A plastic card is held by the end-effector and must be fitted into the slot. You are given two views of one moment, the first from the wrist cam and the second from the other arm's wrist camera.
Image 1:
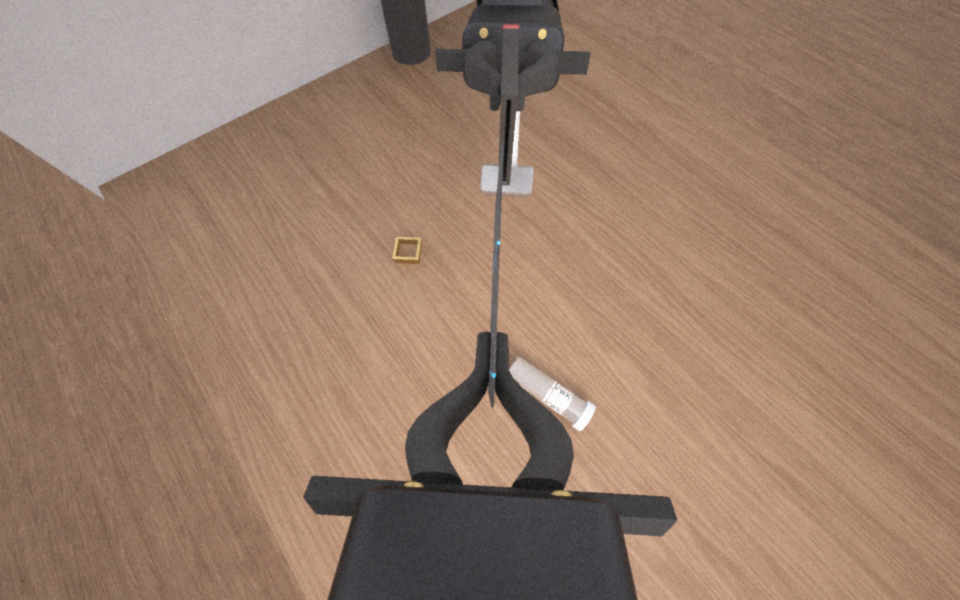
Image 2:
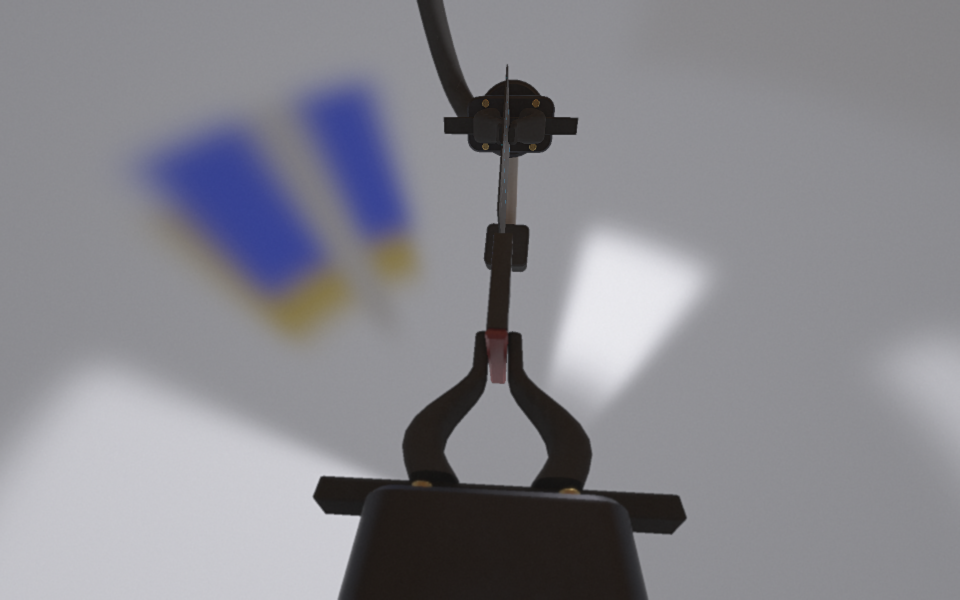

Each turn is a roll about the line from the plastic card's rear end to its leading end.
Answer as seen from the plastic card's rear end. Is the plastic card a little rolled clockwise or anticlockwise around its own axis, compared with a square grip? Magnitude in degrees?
Clockwise, 1.8°
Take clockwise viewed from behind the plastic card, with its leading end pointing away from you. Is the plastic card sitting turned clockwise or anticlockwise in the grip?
Clockwise
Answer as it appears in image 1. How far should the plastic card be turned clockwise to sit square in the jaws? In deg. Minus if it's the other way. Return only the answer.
-1.8
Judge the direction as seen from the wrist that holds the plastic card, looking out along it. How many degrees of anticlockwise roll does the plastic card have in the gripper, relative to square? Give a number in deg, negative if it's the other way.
-1.8
